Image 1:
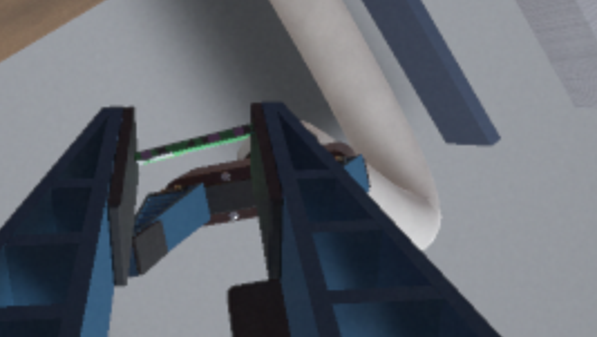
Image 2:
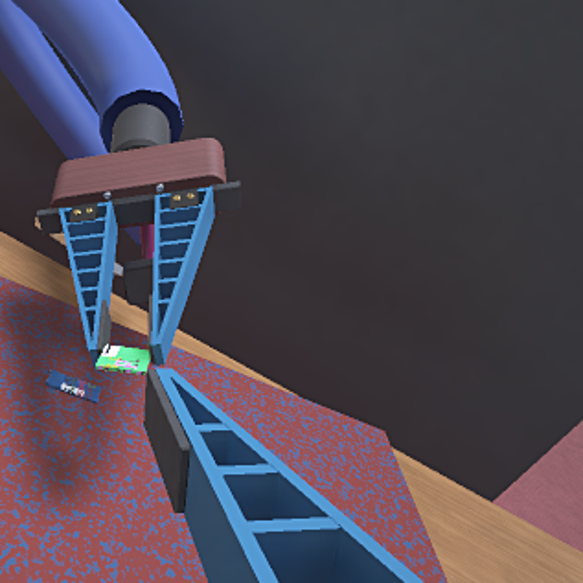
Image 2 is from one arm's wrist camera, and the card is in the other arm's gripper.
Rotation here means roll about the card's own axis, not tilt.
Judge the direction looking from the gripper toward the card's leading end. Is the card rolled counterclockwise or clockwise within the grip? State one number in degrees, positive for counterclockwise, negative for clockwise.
12

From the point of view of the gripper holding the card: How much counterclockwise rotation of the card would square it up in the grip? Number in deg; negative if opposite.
-12
